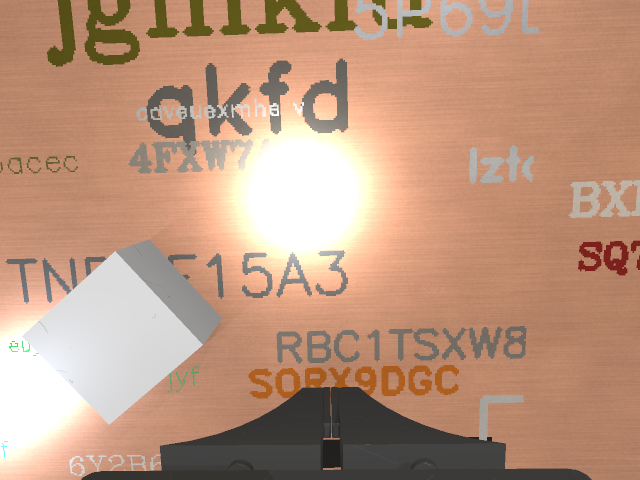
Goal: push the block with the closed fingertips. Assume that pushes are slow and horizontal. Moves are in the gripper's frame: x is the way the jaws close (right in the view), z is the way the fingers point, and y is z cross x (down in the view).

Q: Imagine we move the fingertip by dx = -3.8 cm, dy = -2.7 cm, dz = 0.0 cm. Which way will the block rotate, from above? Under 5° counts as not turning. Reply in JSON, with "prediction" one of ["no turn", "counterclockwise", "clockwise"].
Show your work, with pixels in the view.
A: The push goes from (330, 392) to (203, 311).
In the view, it goes mostly left.
The center of mass is at (130, 326). Projected to the push's height, it's at (139, 319).
The push's line passes above the center of mass.
Pushing left, above the center of mass, turns it counterclockwise.
Answer: {"prediction": "counterclockwise"}
